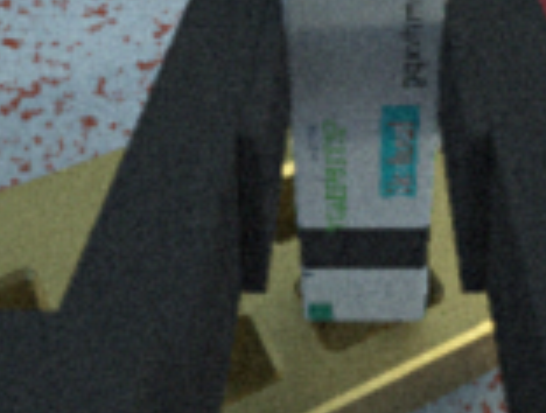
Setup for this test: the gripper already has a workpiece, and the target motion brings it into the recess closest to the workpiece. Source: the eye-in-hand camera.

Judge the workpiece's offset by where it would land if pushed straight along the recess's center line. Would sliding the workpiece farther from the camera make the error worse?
No
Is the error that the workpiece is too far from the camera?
No
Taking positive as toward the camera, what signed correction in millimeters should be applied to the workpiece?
-1.1 mm
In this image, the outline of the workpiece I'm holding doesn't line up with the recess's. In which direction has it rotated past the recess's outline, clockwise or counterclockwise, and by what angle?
Clockwise, 29°.
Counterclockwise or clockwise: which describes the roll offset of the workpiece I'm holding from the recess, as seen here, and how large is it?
Clockwise, 29°.
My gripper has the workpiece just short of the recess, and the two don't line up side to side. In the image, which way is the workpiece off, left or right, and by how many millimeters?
Left, 0.8 mm
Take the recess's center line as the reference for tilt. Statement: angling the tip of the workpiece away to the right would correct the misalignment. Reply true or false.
false
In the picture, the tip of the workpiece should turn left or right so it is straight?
left
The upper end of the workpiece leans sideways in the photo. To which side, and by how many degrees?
Left, 5°
